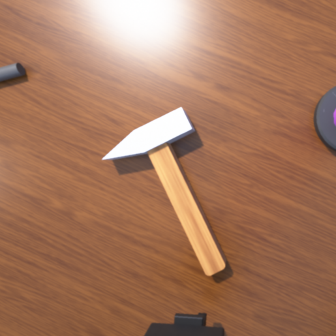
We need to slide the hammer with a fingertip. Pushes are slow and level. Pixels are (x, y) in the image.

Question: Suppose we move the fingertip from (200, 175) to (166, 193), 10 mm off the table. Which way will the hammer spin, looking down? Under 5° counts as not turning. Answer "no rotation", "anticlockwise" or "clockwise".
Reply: clockwise
